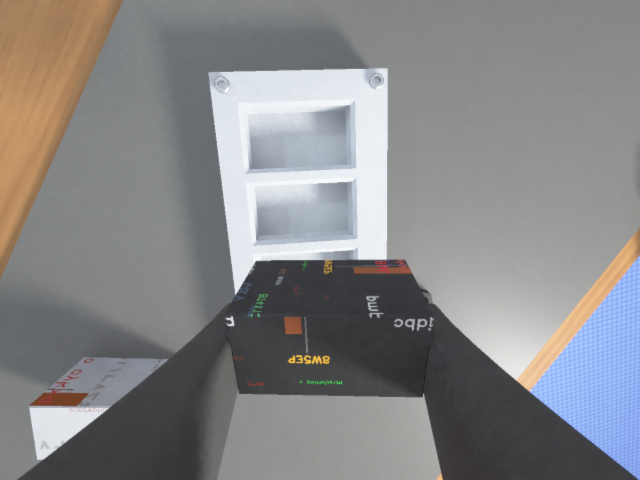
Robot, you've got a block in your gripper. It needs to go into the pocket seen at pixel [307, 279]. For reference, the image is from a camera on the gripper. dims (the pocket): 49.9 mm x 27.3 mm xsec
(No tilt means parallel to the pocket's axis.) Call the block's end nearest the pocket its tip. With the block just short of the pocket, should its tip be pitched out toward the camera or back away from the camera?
Back away from the camera

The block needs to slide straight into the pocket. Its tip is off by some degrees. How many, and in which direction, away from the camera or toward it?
7 degrees, toward the camera.

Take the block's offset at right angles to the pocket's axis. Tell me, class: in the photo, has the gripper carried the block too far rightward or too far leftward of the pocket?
It has carried it too far rightward.

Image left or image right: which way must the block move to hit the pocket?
Image left

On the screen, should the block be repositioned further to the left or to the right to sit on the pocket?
It should be repositioned further to the left.

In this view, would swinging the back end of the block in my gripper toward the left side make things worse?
Yes

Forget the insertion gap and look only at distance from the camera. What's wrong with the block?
Too close to the camera.
